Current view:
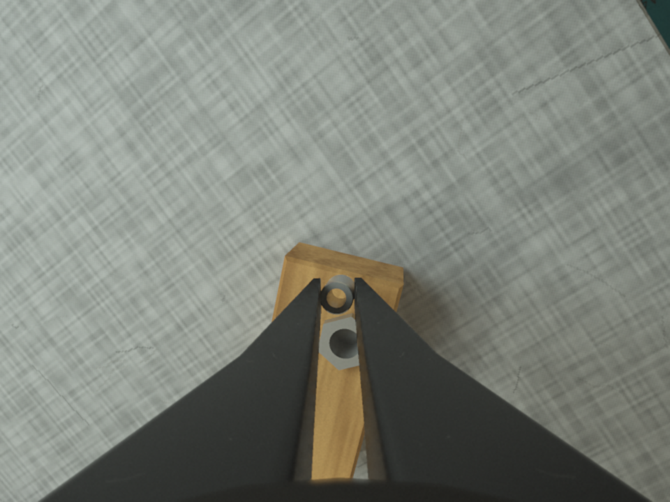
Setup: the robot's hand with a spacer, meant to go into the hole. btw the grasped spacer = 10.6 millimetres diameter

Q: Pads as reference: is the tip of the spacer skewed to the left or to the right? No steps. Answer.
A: Right
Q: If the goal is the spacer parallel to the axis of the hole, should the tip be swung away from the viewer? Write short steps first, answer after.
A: Tip at [340, 289]
10 mm back along its center line: [338, 294]
If it were straight, that would be at [337, 298]
The difference has a component of 3.8 px toward the viewer
At about 2.94 px/mm, that's 3.8 / 2.94 = 1.3 mm
Its rear end leans asin(1.3 / 10) = 7° that way, so its tip points away from the viewer
So: No
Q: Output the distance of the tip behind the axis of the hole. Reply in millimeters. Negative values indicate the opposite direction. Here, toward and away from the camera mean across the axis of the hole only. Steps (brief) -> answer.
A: Tip at [340, 289], hole at [345, 343]
Gap along the axis ≈ 8.2 mm
Pushed straight in, it lands at [343, 283]
Its miss has a component of 56.5 px toward the viewer
Scale that way ≈ 2.6 px/mm
Offset = 56.5 / 2.6 = 21.7 mm
So: -21.7
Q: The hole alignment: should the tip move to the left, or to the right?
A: Right
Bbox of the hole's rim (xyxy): [329, 328, 360, 358]
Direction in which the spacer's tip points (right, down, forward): [0.10, -0.09, 0.99]
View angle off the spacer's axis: 10 degrees
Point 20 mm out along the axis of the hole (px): [338, 366]
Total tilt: 7 degrees
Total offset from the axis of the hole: 23.0 mm
